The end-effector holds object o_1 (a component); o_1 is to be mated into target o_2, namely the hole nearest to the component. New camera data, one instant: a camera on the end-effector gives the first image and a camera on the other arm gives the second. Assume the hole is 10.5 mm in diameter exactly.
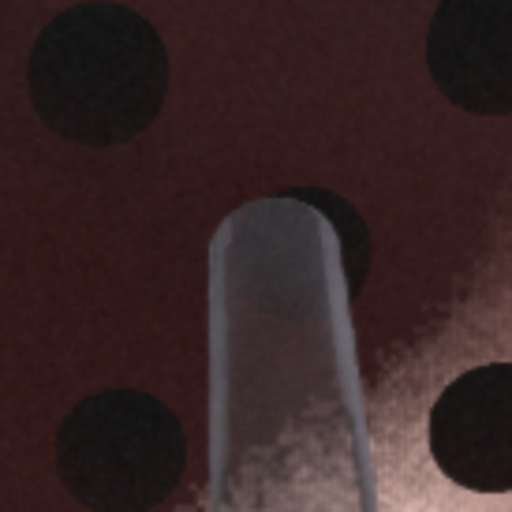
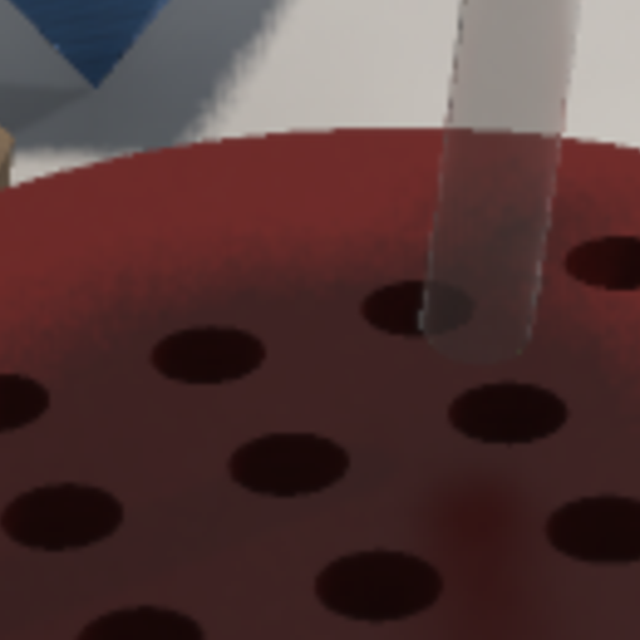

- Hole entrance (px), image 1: (301, 256)
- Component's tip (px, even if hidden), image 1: (273, 256)
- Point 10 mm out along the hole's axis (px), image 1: (311, 286)
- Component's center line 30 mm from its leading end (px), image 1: (287, 430)
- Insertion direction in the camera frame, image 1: [0.07, -0.40, 0.91]
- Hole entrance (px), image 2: (507, 412)
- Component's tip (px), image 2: (474, 336)
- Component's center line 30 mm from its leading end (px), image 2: (518, 21)
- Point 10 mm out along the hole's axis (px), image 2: (508, 311)
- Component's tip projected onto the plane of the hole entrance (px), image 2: (474, 422)
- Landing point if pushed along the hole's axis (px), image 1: (266, 231)
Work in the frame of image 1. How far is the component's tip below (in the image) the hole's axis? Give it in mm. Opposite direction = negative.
-2
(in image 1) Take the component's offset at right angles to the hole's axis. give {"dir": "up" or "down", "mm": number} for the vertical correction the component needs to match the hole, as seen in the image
{"dir": "down", "mm": 2}
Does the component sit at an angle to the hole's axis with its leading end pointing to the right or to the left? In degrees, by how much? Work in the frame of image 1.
Right, 1°
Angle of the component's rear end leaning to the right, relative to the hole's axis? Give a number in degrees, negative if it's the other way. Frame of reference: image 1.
-1
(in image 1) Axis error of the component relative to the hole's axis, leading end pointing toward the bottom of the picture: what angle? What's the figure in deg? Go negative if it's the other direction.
-8
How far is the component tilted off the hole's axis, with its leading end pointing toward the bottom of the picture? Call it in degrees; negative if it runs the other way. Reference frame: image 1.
-8
